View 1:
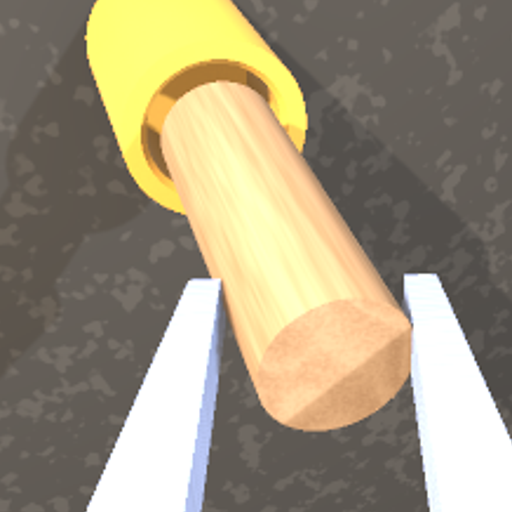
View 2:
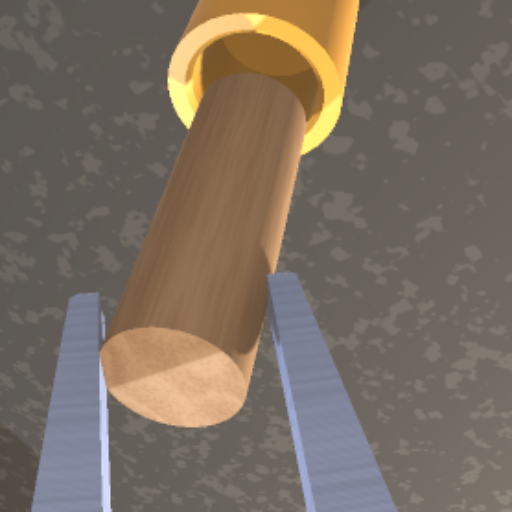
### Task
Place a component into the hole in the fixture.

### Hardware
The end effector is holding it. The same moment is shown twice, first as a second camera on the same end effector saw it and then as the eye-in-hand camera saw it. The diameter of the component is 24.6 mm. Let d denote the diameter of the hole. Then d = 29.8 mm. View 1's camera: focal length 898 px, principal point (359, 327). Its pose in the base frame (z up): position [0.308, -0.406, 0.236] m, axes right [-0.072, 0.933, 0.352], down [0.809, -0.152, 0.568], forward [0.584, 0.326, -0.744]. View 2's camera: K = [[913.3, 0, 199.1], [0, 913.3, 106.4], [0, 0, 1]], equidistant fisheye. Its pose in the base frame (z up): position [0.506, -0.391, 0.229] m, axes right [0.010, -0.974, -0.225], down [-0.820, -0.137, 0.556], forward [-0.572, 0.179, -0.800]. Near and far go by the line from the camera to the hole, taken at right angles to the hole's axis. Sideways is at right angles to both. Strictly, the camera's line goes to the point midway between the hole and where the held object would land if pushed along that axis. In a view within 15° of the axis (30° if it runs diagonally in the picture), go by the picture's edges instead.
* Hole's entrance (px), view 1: (216, 133)
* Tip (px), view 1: (220, 138)
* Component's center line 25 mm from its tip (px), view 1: (250, 197)
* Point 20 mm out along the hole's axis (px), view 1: (240, 174)
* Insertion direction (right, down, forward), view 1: [-0.35, -0.57, 0.74]
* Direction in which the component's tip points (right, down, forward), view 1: [-0.34, -0.59, 0.73]
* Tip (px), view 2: (251, 120)
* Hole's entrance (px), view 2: (253, 91)
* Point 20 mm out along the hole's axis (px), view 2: (237, 142)
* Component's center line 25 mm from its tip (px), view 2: (231, 188)
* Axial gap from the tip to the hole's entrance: 7.9 mm
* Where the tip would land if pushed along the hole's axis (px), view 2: (257, 100)
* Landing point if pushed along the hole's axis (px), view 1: (211, 123)
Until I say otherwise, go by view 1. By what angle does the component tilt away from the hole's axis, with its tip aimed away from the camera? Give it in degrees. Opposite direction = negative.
-1.0
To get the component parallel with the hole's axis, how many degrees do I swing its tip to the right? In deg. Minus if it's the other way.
-1.3
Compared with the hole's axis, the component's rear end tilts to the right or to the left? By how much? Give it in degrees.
Left, 1.3 deg
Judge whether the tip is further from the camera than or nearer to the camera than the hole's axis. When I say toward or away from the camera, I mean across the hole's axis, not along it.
Nearer
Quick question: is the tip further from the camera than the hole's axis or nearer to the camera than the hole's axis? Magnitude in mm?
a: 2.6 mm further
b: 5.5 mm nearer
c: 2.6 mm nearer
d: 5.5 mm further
c
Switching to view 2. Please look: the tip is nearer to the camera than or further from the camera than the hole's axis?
Further
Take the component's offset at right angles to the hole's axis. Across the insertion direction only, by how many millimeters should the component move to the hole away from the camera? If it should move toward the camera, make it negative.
-2.1 mm
